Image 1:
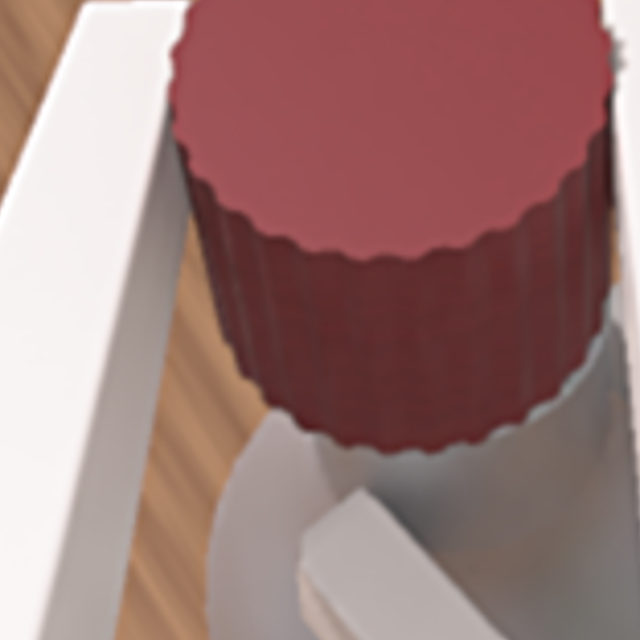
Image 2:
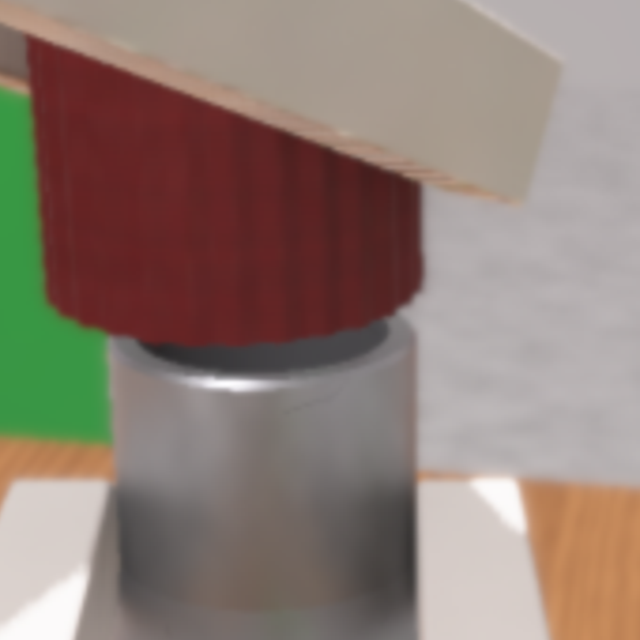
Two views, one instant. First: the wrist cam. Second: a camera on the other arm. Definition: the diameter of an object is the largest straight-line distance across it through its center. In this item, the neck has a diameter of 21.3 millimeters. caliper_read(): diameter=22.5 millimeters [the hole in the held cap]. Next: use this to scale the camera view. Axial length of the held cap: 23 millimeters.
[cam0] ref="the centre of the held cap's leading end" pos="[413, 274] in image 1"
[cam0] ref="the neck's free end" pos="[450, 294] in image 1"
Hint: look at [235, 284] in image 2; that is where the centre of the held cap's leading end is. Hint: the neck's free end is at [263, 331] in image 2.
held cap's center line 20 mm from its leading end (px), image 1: [394, 98]
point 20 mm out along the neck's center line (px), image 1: [435, 120]
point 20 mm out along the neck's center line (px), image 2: [254, 40]
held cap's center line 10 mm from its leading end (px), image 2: [229, 142]
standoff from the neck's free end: 2.9 mm
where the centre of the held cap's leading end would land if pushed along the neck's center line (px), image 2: [236, 325]
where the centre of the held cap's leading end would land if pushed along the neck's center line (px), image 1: [416, 298]
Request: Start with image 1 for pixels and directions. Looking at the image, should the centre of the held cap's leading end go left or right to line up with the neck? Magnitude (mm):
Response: right, 2.3 mm
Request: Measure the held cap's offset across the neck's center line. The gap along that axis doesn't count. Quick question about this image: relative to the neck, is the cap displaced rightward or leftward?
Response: It's displaced leftward.
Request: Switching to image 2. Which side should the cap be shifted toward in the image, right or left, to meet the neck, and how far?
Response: Right, 1.8 mm
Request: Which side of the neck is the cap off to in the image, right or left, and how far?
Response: Left, 1.8 mm
